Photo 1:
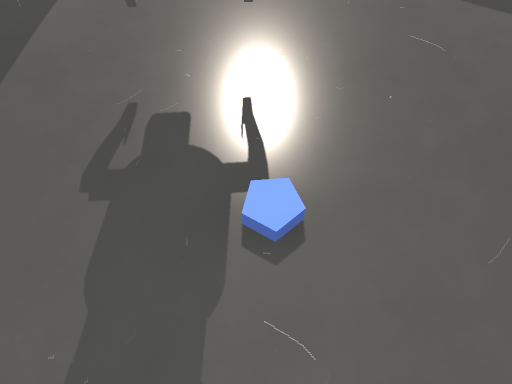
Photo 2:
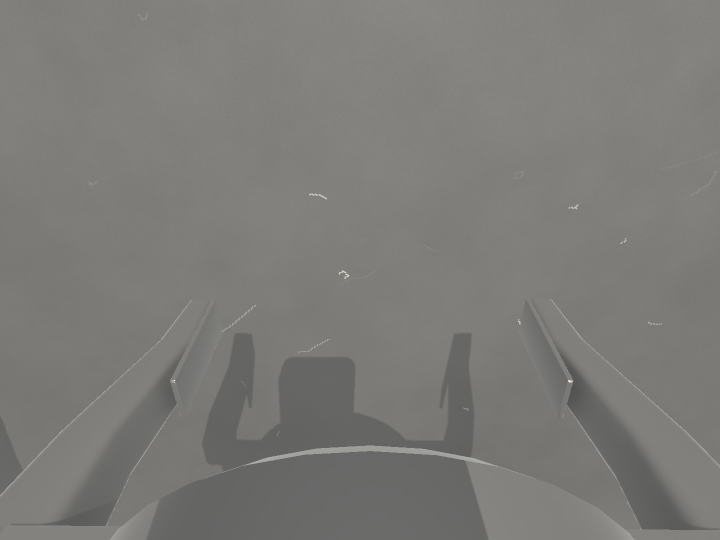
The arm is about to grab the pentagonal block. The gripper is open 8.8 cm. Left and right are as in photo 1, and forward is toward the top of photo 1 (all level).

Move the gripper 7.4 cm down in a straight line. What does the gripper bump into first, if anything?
The table
